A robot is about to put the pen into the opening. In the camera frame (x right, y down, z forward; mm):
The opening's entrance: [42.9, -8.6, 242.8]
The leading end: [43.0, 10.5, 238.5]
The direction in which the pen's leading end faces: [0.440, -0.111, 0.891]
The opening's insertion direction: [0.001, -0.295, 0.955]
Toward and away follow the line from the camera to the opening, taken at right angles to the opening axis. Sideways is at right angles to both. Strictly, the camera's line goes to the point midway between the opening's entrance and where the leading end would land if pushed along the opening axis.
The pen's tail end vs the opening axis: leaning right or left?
left

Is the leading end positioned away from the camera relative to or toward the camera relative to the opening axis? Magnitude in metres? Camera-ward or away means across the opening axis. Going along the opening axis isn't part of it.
away, 0.015 m

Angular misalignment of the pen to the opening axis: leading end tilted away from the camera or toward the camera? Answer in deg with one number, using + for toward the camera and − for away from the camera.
-22.1

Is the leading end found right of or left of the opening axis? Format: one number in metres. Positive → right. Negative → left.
-0.009
